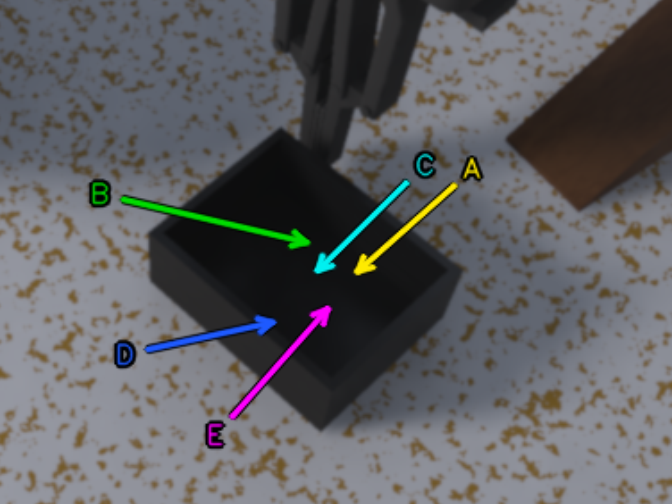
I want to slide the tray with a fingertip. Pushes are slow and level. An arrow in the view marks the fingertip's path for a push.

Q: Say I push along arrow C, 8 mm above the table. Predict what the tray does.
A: It slides along with almost no turn.
